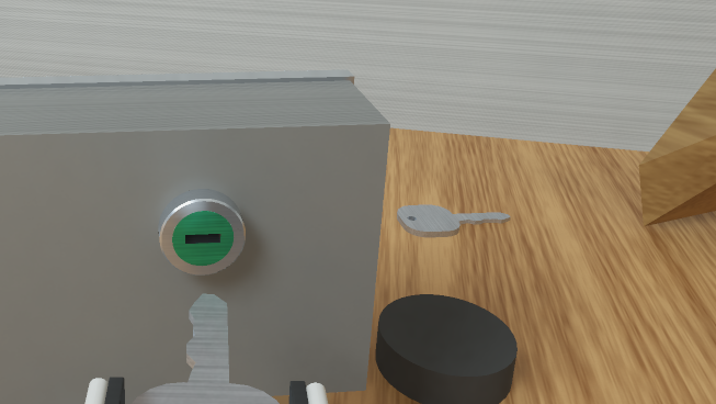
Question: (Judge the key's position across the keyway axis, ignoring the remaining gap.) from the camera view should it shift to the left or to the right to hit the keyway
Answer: to the right

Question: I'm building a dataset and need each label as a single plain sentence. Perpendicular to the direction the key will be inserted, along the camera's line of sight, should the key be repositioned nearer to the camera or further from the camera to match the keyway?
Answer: It should be repositioned nearer to the camera.

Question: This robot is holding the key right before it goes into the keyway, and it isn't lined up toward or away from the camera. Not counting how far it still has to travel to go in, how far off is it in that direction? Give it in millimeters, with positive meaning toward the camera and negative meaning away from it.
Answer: -3.0 mm

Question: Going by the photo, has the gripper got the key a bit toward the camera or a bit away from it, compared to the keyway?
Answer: A bit away from the camera, 3.0 mm.

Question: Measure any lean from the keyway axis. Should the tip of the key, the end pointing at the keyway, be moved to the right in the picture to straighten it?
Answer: No
